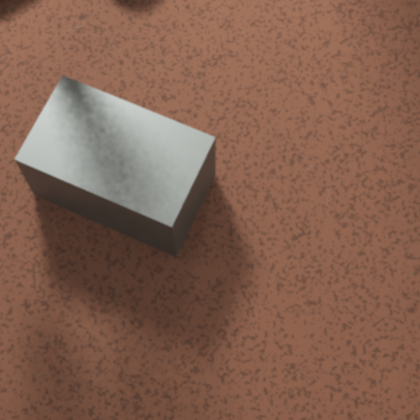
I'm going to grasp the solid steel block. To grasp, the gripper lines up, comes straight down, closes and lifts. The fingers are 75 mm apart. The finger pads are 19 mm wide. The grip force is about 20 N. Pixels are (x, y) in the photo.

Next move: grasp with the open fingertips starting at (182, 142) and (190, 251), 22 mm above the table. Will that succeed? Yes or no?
No
